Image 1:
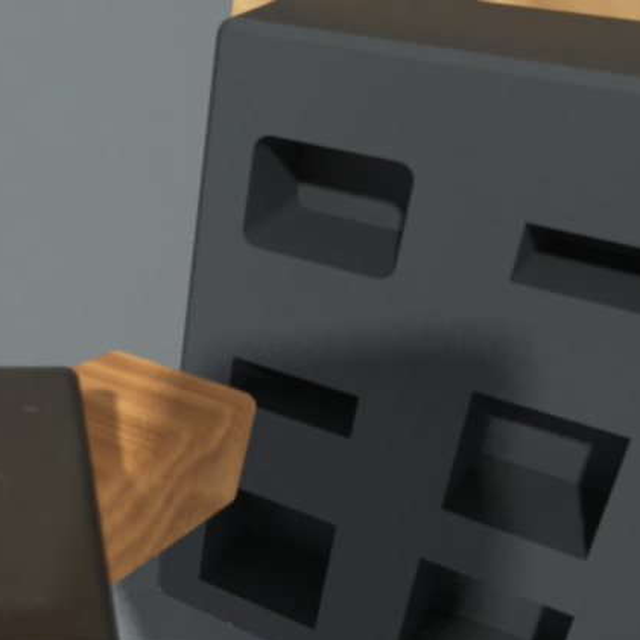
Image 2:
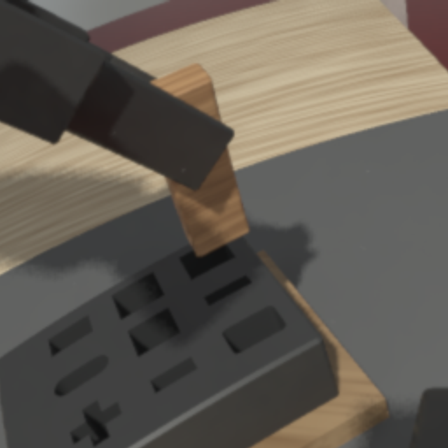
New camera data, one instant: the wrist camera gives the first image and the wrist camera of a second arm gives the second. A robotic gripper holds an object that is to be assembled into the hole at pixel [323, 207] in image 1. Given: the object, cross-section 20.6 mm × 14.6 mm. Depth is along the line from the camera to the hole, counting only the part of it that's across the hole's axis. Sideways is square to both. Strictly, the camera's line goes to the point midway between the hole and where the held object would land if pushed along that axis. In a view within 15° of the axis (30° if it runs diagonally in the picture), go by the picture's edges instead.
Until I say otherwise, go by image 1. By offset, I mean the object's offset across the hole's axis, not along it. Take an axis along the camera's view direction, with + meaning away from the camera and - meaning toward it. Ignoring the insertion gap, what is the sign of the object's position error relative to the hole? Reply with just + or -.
+

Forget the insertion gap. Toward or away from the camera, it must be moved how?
Toward the camera

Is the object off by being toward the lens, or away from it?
Away from the lens, 16.9 mm.

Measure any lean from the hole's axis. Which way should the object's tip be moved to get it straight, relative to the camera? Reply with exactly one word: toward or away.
toward

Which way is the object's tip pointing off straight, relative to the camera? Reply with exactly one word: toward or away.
away

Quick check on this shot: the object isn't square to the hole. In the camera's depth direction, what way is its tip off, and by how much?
Away from the camera, 9°

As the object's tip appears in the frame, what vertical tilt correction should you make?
Tip tilted up

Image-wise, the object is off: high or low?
Low
